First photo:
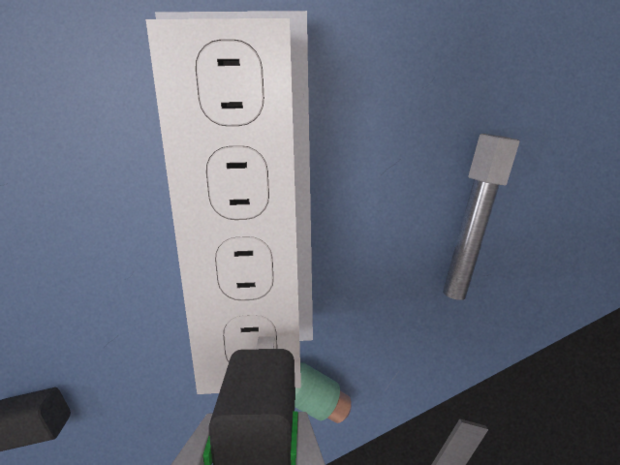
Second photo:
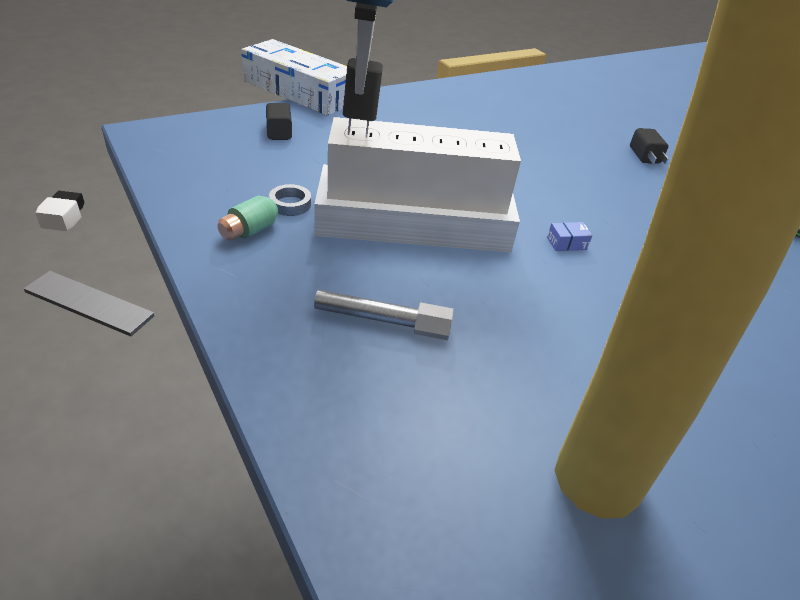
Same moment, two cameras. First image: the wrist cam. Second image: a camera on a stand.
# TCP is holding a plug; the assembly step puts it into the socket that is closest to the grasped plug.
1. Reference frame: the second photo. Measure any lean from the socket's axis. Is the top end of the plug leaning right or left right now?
Right
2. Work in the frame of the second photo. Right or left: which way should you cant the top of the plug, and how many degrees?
Left, 3.4 degrees
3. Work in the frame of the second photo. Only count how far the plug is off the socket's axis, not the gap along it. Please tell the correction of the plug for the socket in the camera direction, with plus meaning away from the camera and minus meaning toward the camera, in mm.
+6 mm
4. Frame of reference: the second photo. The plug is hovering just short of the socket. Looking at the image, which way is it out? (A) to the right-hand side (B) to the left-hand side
B
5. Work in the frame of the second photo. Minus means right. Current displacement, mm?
3 mm
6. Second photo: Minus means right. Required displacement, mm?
-3 mm
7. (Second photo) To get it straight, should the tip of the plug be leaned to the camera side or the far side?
Lean it 3.9° to the far side.
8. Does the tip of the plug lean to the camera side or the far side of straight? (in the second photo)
It leans to the camera side, by 3.9°.
